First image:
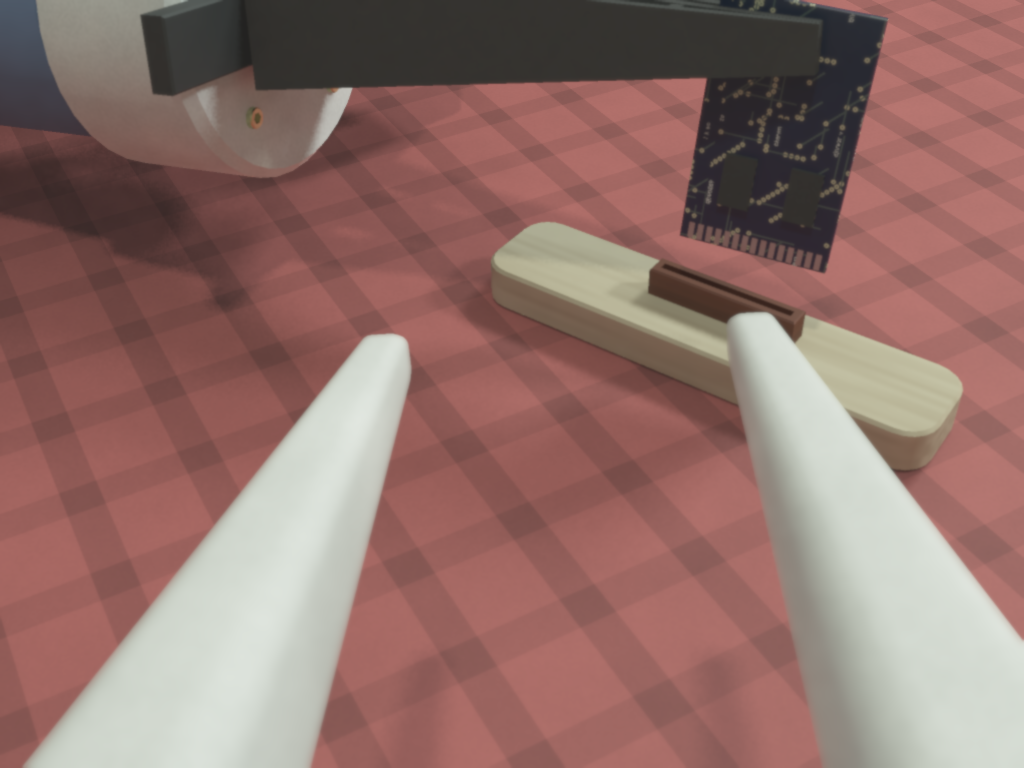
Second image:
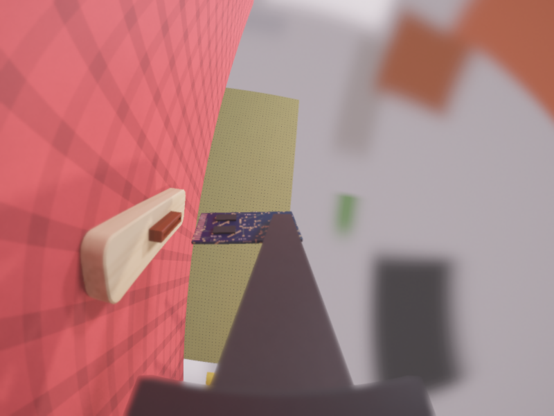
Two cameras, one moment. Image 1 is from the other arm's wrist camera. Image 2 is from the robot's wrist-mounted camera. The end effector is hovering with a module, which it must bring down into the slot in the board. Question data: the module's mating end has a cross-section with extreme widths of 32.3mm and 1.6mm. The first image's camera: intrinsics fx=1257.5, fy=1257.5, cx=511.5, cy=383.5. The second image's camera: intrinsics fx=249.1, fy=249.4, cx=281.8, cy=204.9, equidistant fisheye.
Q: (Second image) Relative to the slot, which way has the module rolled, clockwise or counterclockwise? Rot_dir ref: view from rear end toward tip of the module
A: counterclockwise
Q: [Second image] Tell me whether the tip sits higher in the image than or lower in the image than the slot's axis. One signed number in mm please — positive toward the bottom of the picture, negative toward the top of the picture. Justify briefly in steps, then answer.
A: Tip at [196, 227], slot at [173, 225]
Gap along the axis ≈ 11.8 mm
Pushed straight in, it lands at [175, 223]
Its miss has a component of 2.4 px toward the top of the picture
Scale that way ≈ 1.89 px/mm
Offset = 2.4 / 1.89 = 1.3 mm
So: -1.3
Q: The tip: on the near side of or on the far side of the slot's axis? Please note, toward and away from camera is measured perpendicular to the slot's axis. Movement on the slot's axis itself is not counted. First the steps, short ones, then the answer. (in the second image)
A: The second image: tip at [196, 227], slot at [173, 225]
The first image: tip at [751, 253], slot at [725, 289]
Let g be the gap along the axis, d the offset away from the second image's camera, and s the offset downward in the second image
s ≈ -1.3 mm
In the second image it looks 12.7 mm out along the axis: 0.97 g + 0.25 d = 12.7
In the first image it looks 4.6 mm across the axis (right is positive): 0.73 d - 0.68 s = 4.6
Solving: g = 11.8 mm, d = 5.1 mm
So: far side
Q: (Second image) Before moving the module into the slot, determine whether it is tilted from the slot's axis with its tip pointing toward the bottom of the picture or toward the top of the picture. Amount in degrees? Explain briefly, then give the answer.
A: Tip at [196, 227]
50 mm back along its center line: [289, 225]
If it were straight, that would be at [287, 238]
The difference has a component of 13.6 px toward the top of the picture
At about 1.83 px/mm, that's 13.6 / 1.83 = 7.4 mm
Its rear end leans asin(7.4 / 50) = 9° that way, so its tip points toward the bottom of the picture
So: down, 9 degrees
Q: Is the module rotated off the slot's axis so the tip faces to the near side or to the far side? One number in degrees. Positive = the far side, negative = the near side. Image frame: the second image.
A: 2
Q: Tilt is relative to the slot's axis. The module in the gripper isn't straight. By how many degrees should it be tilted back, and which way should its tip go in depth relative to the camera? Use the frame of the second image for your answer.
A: 2°, tip toward the camera
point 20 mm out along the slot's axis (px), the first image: [734, 212]
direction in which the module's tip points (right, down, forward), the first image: [-0.08, 0.83, 0.54]
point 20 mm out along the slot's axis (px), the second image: [210, 231]
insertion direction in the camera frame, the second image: [-0.98, -0.14, -0.16]
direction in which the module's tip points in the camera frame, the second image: [-0.99, 0.02, -0.14]
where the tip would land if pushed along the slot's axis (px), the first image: [745, 297]
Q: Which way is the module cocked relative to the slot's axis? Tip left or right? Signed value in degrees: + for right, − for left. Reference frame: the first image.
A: -4
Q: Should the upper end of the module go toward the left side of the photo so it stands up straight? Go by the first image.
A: Yes
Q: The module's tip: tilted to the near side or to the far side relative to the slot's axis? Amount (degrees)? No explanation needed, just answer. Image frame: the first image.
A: near side, 8 degrees
